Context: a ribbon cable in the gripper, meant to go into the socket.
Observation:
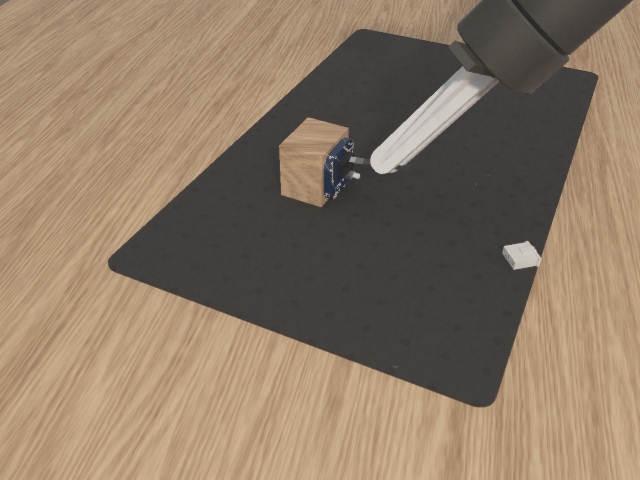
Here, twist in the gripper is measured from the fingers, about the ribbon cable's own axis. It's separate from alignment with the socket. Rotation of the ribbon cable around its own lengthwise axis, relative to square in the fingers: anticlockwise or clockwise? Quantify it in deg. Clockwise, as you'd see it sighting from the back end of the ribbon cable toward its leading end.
Can't tell exactly from this view: probably between 19° anticlockwise and 68° anticlockwise. A closer look or another angle would help.

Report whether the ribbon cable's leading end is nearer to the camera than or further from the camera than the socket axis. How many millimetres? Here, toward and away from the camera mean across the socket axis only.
Unclear from this view: probably between 6.0 mm nearer and 4.0 mm further. A closer look or another angle would help.

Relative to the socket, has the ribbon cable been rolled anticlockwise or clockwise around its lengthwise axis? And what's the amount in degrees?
Hard to tell from this view: probably between 37° clockwise and 11° anticlockwise. A closer look or another angle would help.

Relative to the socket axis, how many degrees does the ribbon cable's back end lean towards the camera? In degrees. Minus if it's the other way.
-9

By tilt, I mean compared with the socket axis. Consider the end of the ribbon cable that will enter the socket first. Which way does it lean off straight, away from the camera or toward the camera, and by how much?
Toward the camera, 9°
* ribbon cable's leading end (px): (350, 159)
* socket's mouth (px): (348, 165)
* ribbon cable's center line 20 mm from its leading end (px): (376, 163)
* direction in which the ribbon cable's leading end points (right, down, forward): [-0.97, -0.17, 0.20]
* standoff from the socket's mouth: 0.9 mm
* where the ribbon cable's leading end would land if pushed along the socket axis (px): (348, 159)
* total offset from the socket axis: 6.0 mm
